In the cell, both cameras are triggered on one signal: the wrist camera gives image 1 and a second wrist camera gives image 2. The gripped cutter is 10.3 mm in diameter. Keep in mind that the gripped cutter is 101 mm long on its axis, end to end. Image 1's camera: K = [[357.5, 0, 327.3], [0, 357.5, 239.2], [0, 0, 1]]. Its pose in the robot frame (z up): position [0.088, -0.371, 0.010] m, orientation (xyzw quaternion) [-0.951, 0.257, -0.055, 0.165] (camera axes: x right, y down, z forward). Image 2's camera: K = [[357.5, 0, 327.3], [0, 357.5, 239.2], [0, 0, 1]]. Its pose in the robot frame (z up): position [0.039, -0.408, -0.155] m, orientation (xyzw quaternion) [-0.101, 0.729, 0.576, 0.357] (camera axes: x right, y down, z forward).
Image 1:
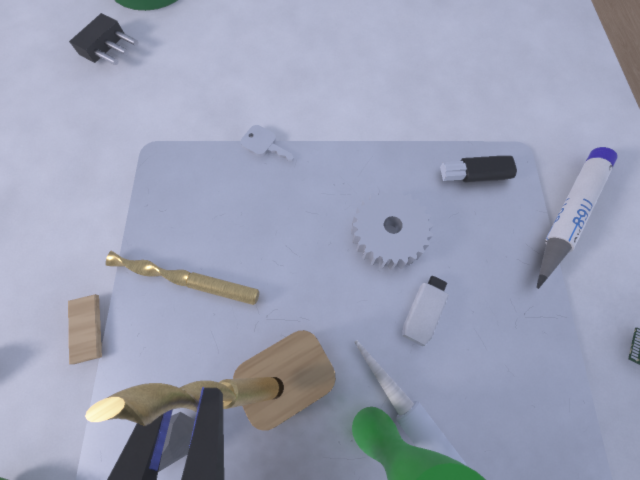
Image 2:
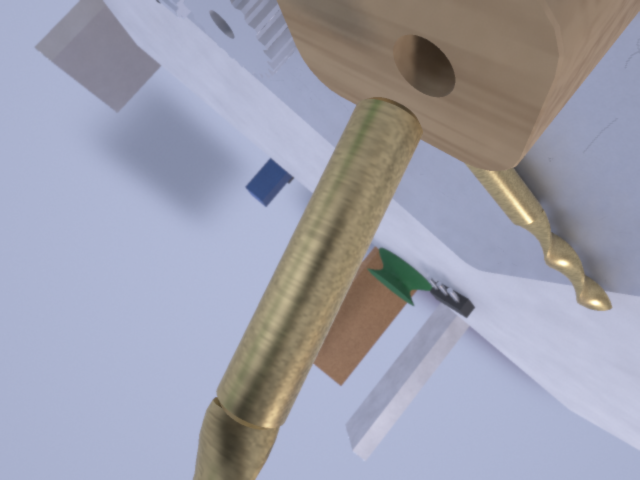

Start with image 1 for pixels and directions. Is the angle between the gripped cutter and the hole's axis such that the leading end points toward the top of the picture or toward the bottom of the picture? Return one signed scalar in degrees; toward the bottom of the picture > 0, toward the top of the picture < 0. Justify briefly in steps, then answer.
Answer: Leading end at [269, 388]
50 mm back along its center line: [217, 394]
If it were straight, that would be at [250, 395]
The difference has a component of 0.0 px toward the top of the picture
At about 3.07 px/mm, that's 0.0 / 3.07 = 0.0 mm
Its tail end leans asin(0.0 / 50) = 0° that way
Answer: 0
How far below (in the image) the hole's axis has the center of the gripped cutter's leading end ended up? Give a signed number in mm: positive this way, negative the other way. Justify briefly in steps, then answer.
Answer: Leading end at [269, 388], hole at [273, 388]
Gap along the axis ≈ 8.1 mm
Pushed straight in, it lands at [271, 387]
Its miss has a component of 0.5 px toward the top of the picture
Scale that way ≈ 2.14 px/mm
Offset = 0.5 / 2.14 = 0.2 mm
Answer: -0.2
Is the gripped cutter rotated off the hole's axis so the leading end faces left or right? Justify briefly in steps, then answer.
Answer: Leading end at [269, 388]
50 mm back along its center line: [217, 394]
If it were straight, that would be at [250, 395]
The difference has a component of 33.9 px left
At about 2.82 px/mm, that's 33.9 / 2.82 = 12.0 mm
Its tail end leans asin(12.0 / 50) = 14° that way, so its leading end points right
Answer: Right
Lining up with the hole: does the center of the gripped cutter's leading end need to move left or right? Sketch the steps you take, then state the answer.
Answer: Leading end at [269, 388], hole at [273, 388]
Gap along the axis ≈ 8.1 mm
Pushed straight in, it lands at [271, 387]
Its miss has a component of 1.8 px left
Scale that way ≈ 1.98 px/mm
Offset = 1.8 / 1.98 = 0.9 mm
Answer: Right
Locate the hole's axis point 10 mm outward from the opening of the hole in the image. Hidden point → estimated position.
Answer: [270, 389]
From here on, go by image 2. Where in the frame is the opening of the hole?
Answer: [423, 68]
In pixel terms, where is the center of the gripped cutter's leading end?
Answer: [391, 114]
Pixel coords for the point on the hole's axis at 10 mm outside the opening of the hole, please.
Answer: [379, 119]
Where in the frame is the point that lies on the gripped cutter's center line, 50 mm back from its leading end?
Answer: [233, 442]
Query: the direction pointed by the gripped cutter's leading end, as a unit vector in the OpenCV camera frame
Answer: [0.44, -0.90, 0.05]
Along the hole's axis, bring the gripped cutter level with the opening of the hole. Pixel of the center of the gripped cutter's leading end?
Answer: [427, 73]
